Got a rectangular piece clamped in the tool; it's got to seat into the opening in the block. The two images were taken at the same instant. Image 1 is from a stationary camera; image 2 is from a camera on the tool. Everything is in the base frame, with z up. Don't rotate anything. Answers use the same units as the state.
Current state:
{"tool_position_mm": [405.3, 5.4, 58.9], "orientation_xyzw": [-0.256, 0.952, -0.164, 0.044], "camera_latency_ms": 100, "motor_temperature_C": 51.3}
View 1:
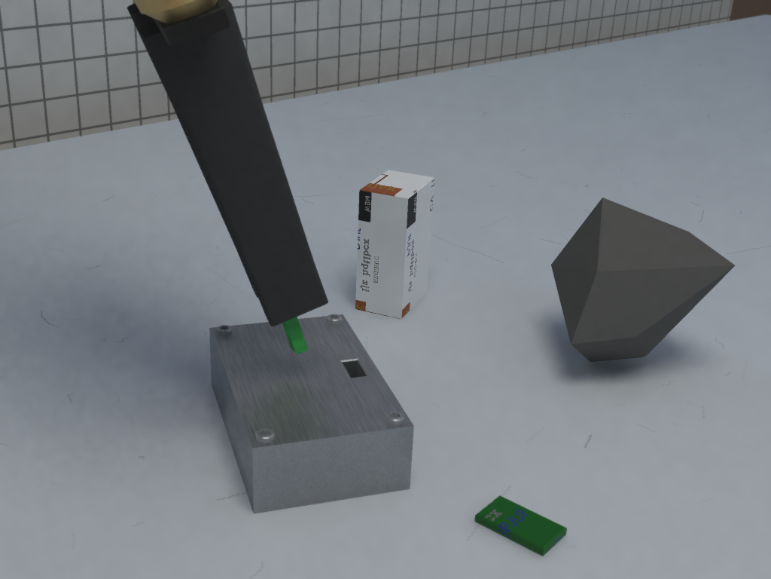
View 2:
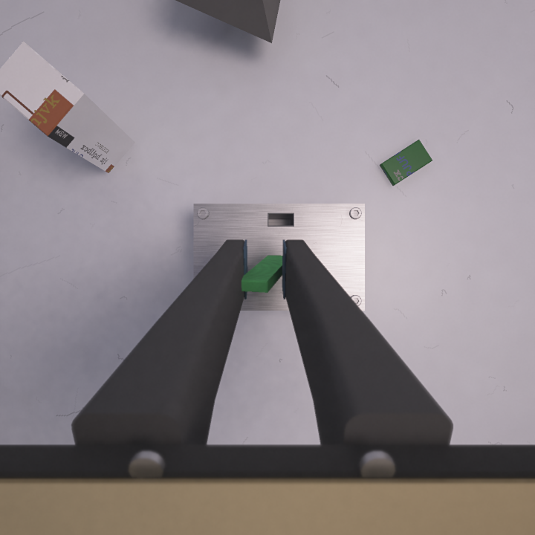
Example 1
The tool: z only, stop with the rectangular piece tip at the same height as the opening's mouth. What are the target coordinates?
[405.3, 5.4, 48.3]
